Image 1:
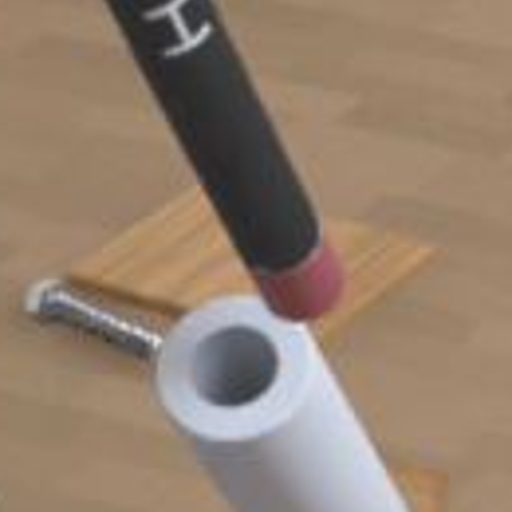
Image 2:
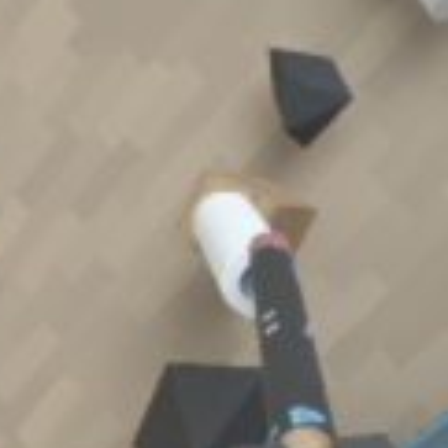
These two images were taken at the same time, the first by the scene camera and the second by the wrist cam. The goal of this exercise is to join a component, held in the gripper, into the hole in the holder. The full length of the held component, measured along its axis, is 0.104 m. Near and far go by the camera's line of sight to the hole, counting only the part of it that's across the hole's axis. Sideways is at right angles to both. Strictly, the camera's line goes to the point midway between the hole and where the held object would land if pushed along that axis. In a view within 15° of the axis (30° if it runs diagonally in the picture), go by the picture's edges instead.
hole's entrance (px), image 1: (233, 366)
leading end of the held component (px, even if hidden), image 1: (306, 291)
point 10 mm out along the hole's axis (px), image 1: (209, 326)
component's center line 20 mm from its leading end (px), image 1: (250, 182)
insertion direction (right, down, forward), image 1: [0.01, 0.39, 0.92]
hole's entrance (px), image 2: (260, 282)
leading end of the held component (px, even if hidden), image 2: (268, 249)
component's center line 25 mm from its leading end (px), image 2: (276, 290)
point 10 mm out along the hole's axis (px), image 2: (268, 297)
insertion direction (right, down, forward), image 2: [-0.01, -0.45, 0.89]
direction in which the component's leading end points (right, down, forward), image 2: [0.13, -0.46, 0.88]
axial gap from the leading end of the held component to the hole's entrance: 9.8 mm
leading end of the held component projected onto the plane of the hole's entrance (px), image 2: (259, 236)
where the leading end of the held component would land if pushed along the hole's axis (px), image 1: (327, 331)
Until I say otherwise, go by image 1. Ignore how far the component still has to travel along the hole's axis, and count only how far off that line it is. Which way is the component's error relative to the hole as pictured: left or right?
Right
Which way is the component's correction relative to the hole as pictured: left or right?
Left
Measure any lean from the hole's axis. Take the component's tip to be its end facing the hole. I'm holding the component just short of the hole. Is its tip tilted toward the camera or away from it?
Toward the camera.
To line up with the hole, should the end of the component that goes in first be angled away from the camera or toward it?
away
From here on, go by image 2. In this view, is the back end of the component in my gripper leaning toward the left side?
Yes
